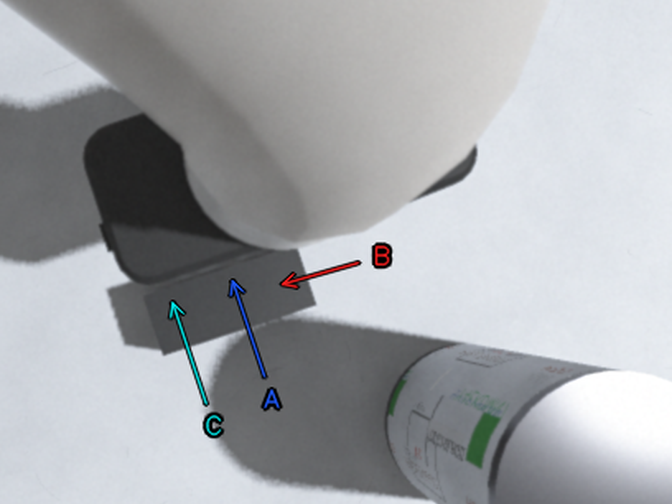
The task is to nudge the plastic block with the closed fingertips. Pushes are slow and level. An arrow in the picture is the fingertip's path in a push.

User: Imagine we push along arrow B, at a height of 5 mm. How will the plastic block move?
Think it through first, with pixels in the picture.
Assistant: The push goes from [358, 262] to [282, 284].
In the picture, it goes mostly left.
The center of mass is at [228, 300].
The push's line passes through the center of mass.
Pushing left, through the center of mass, slides it with almost no turn.
Answer: It slides along with almost no turn.
